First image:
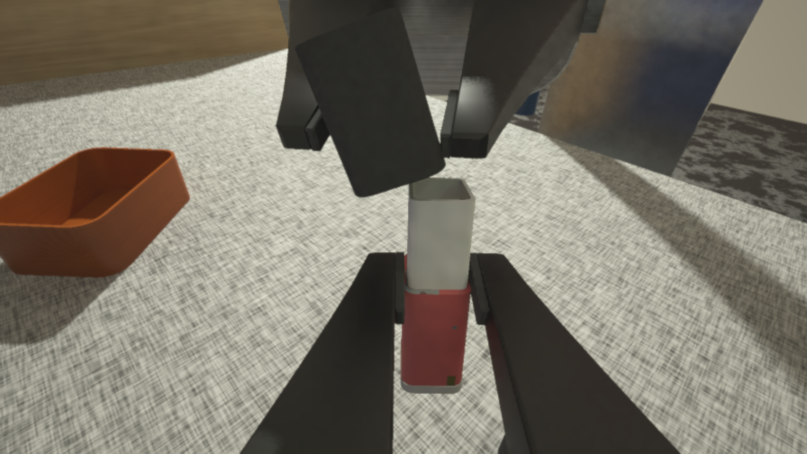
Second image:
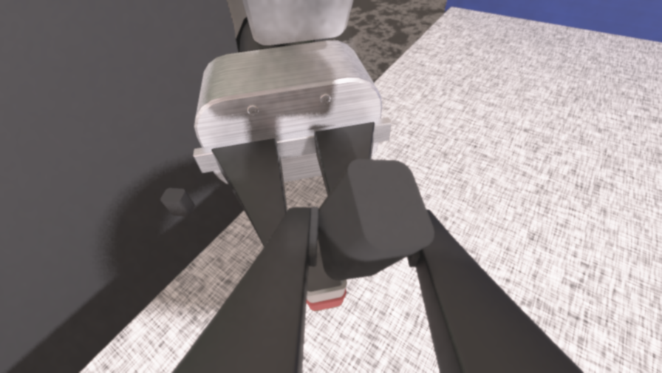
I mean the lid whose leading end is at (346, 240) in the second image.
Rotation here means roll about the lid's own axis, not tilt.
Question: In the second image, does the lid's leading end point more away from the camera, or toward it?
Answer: away
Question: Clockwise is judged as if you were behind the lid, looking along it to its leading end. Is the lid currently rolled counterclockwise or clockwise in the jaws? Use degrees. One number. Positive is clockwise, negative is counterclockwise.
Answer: -12
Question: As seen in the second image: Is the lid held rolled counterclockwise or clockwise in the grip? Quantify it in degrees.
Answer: counterclockwise, 12°
